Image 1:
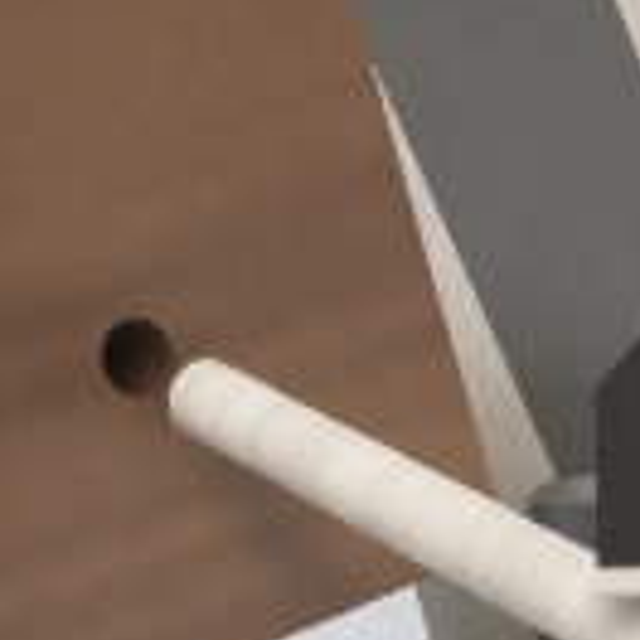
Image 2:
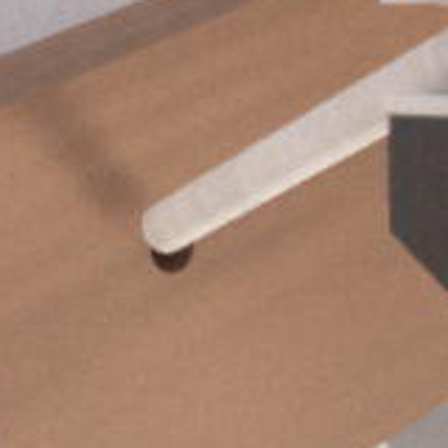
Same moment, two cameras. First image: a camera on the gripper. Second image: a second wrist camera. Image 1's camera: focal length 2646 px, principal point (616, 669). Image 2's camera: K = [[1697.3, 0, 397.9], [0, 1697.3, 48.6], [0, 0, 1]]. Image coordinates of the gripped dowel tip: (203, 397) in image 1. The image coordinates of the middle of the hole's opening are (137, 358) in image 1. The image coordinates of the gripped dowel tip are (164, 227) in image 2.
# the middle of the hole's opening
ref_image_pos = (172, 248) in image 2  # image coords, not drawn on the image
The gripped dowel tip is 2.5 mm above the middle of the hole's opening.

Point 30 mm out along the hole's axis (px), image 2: (403, 284)
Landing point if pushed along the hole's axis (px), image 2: (147, 225)
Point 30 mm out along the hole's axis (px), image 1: (486, 290)
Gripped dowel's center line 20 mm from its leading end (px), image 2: (297, 151)

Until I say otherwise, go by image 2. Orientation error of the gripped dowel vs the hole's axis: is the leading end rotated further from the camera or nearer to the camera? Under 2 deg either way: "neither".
Further

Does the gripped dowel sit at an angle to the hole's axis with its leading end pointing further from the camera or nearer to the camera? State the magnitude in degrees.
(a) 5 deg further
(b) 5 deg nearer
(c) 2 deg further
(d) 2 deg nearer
a

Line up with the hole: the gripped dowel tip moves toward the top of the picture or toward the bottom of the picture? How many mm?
1.6 mm down
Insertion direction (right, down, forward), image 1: [-0.64, 0.01, 0.77]
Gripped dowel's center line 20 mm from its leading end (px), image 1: (420, 513)
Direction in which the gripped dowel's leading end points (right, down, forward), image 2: [-0.59, 0.36, 0.73]

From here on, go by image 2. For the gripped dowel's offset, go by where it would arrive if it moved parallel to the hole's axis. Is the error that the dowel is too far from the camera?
No

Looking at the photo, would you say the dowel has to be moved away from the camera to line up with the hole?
Yes
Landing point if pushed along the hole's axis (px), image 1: (178, 401)

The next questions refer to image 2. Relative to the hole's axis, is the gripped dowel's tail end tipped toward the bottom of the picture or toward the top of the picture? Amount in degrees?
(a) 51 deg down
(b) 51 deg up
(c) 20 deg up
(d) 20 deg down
c

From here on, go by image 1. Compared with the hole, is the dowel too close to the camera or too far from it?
Too far

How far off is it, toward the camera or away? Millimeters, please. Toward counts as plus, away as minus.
-1.9 mm

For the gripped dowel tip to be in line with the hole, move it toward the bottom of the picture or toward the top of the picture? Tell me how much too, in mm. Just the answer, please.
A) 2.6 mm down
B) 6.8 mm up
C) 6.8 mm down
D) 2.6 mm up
D

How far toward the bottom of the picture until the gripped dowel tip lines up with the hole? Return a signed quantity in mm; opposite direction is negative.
-2.6
